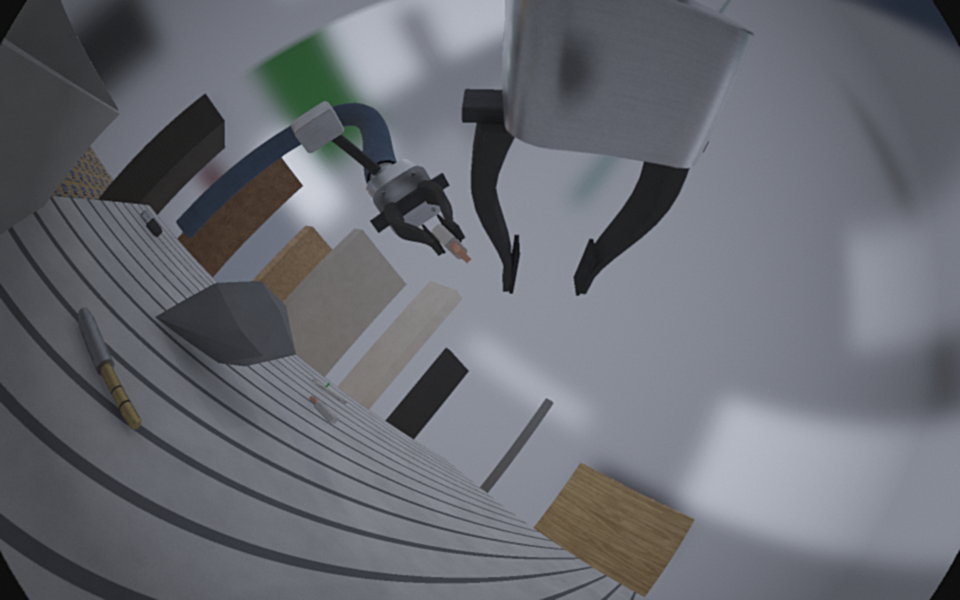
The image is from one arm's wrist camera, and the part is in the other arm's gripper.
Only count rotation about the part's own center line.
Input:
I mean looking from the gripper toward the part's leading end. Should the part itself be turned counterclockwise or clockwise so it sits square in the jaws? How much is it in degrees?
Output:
13° counterclockwise

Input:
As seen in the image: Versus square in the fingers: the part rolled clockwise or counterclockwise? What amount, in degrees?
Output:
13° counterclockwise

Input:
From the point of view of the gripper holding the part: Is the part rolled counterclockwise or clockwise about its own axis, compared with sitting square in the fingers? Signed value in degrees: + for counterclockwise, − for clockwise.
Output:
-13

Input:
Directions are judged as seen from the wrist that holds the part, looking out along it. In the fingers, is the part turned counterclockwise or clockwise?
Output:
clockwise
